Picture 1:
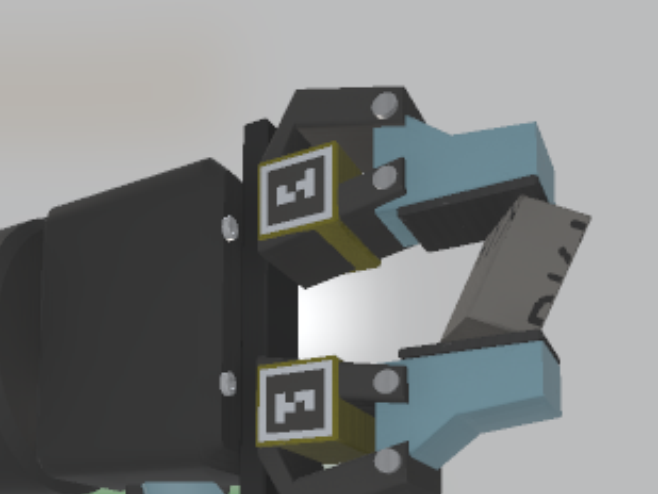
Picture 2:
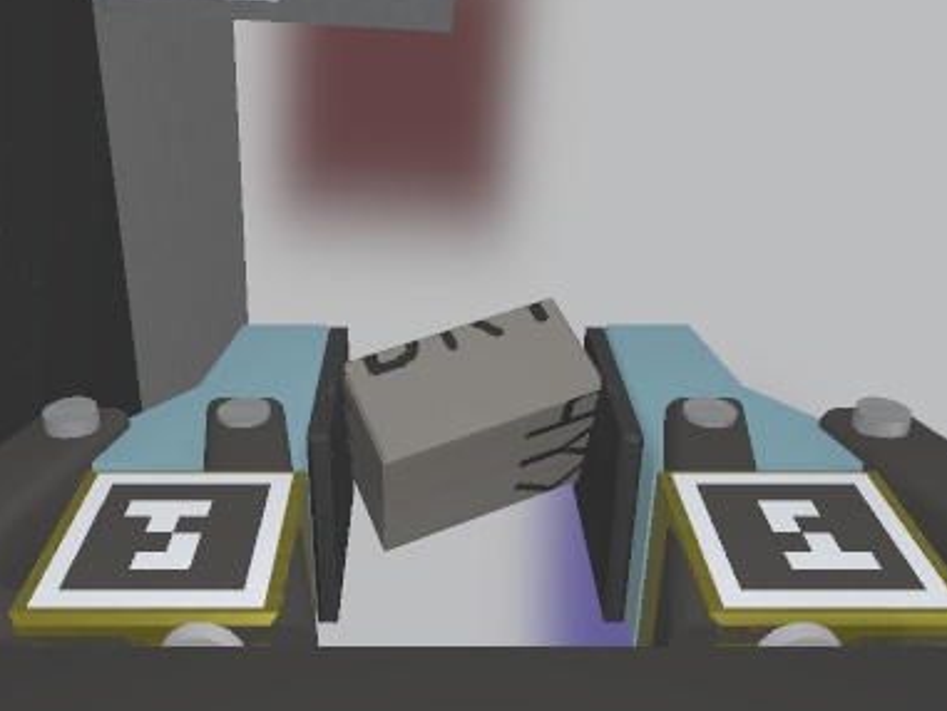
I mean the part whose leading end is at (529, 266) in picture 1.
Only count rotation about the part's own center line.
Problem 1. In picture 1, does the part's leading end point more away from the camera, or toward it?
toward

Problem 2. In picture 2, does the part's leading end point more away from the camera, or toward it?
away

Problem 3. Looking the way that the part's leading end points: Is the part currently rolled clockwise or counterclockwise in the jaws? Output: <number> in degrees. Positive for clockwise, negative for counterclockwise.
-23
